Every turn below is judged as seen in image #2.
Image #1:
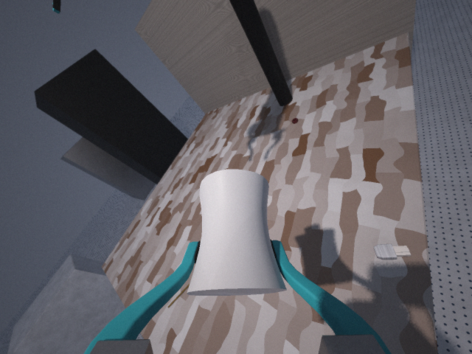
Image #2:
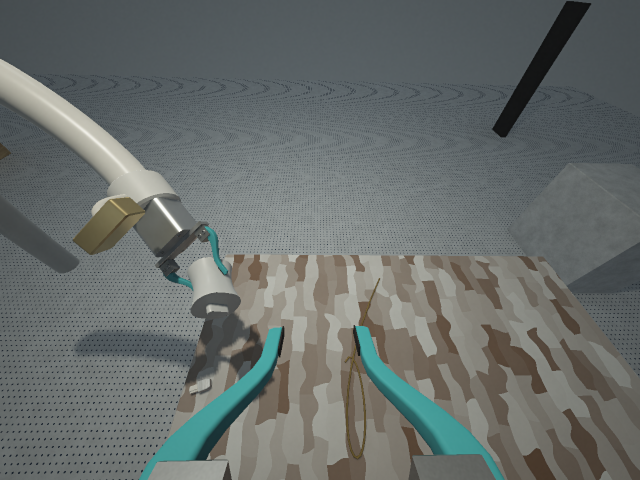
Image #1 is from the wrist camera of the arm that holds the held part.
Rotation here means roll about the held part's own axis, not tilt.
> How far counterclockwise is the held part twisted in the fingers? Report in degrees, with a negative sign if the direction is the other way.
11
